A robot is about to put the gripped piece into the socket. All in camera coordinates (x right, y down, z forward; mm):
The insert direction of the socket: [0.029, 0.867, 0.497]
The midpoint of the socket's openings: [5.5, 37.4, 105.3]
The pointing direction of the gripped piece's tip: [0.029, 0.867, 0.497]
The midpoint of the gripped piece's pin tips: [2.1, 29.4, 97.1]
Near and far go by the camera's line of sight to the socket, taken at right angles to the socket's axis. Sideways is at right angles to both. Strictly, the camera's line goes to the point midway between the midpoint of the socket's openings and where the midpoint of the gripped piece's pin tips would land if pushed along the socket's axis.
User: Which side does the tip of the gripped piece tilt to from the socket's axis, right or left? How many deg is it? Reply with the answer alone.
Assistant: 0.0°
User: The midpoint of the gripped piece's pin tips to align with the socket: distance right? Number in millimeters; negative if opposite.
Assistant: +3.0
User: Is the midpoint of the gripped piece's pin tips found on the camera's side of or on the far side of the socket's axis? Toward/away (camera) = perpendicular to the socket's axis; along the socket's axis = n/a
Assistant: camera's side
